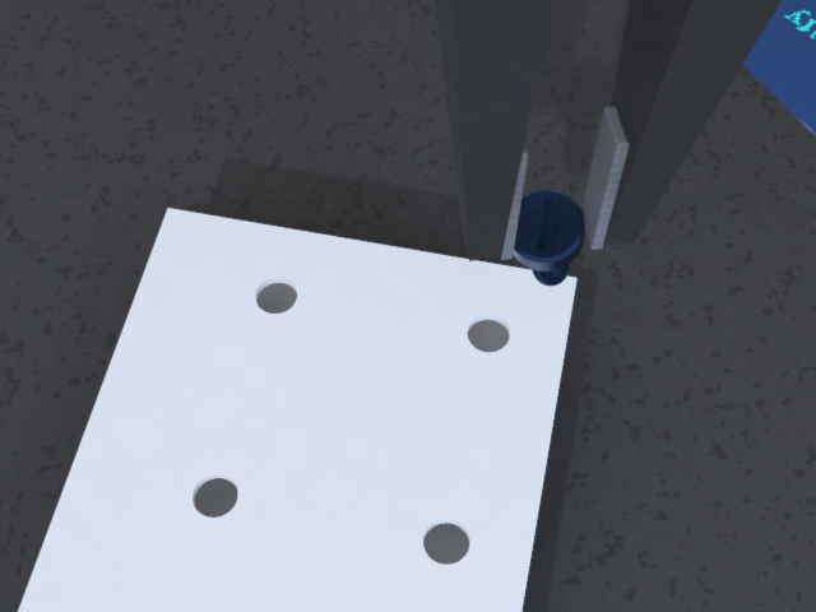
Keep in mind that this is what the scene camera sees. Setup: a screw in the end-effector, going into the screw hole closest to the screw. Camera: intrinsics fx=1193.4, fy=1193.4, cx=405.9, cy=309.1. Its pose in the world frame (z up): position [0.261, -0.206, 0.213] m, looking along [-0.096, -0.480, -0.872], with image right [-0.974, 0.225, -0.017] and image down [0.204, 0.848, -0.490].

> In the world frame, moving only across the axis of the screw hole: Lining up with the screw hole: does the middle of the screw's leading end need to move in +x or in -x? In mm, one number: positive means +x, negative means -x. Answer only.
9.0

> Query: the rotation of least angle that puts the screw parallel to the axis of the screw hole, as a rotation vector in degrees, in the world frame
[12, -11, 0]

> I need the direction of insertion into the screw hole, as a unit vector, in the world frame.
[0.00, 0.00, -1.00]

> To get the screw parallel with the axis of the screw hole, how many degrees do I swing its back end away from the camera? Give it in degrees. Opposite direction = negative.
15.1

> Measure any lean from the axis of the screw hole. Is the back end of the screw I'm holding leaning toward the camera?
Yes.

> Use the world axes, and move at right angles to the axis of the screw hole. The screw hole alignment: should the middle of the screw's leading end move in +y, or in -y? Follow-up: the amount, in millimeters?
-y, 1.9 mm

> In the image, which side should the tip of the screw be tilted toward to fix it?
Left

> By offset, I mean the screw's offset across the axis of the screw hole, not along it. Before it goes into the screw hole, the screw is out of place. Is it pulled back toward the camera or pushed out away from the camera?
Pushed out

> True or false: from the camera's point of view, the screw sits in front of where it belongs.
False
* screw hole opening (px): [488, 333]
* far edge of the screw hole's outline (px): [491, 315]
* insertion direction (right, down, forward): [0.02, 0.49, 0.87]
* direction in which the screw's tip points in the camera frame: [0.16, 0.26, 0.95]
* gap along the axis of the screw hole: 21.4 mm
